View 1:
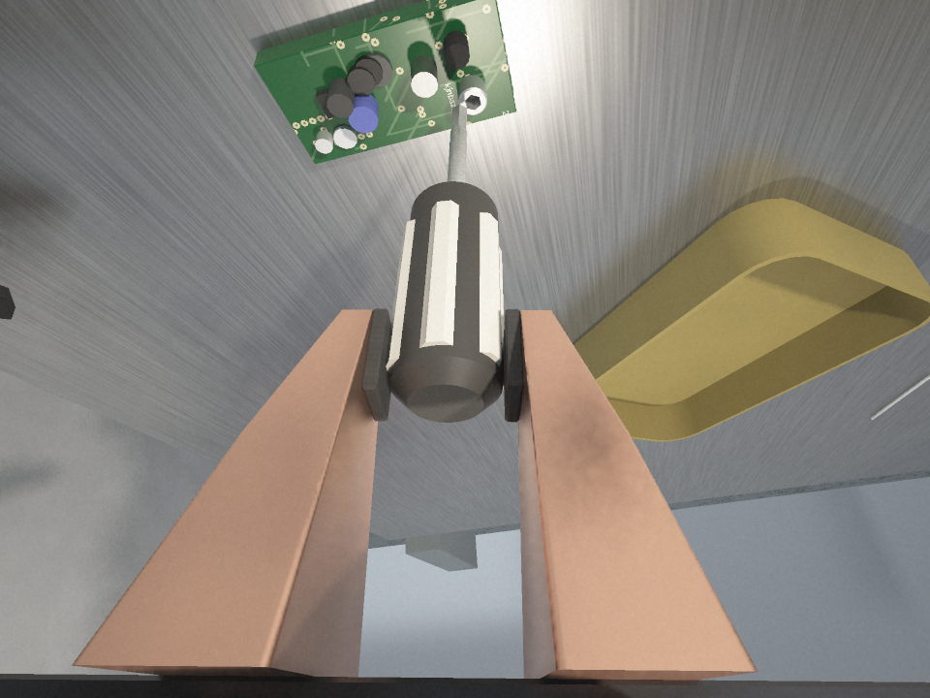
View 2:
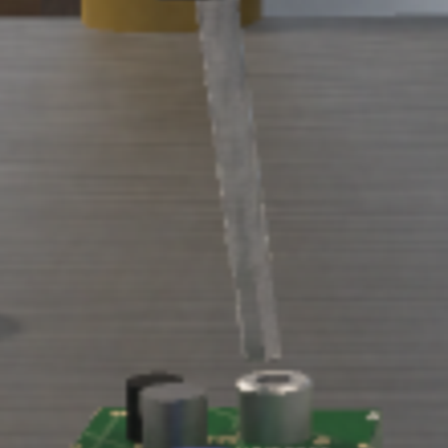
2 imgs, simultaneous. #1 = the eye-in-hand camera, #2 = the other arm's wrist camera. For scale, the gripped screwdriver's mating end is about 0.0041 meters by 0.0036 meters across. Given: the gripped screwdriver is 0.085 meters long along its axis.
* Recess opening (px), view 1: (473,102)
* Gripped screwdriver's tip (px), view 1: (459,111)
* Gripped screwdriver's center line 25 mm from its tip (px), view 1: (456,170)
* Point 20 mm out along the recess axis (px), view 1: (478,153)
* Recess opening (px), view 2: (274,379)
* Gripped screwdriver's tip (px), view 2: (262,357)
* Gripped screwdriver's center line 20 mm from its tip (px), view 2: (238,166)
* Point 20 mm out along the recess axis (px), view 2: (269,187)
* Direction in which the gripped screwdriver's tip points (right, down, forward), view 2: [0.12, 0.98, 0.16]
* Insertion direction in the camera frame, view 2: [0.02, 0.99, 0.11]
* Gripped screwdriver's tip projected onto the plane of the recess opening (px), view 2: (263,388)
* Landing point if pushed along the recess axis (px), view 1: (459,103)
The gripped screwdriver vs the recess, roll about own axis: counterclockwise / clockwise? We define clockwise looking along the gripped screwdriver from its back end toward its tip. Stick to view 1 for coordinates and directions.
Clockwise
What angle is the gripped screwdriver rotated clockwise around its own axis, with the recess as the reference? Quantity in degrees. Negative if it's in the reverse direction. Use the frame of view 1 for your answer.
13
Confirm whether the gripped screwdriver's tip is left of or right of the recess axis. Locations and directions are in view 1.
Left
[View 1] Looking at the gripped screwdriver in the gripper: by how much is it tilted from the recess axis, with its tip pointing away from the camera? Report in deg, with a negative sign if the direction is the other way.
5
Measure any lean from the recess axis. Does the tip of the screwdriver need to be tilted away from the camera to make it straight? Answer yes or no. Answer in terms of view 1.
no
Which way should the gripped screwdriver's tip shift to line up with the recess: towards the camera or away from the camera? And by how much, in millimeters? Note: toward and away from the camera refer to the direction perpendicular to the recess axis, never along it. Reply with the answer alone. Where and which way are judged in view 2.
3.4 mm away
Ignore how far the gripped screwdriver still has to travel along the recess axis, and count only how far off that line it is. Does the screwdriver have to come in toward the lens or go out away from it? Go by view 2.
out
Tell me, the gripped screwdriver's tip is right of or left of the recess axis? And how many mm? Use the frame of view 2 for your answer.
1.1 mm left
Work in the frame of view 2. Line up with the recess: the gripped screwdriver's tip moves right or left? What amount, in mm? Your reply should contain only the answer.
1.1 mm right
